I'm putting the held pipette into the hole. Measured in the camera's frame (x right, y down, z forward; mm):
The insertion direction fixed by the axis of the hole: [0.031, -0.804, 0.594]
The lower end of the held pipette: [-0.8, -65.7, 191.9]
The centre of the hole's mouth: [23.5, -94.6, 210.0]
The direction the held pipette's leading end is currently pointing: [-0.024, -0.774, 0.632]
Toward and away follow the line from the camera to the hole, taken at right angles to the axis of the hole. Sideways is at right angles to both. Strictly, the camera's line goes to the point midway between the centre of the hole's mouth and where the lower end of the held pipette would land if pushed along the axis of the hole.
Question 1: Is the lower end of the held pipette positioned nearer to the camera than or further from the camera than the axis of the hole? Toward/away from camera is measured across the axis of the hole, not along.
further
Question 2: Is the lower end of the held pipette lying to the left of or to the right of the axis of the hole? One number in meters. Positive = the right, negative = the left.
-0.023
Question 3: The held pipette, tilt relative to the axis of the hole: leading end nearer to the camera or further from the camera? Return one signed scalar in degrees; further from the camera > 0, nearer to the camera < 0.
3
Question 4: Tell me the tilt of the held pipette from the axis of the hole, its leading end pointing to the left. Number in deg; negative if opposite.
3
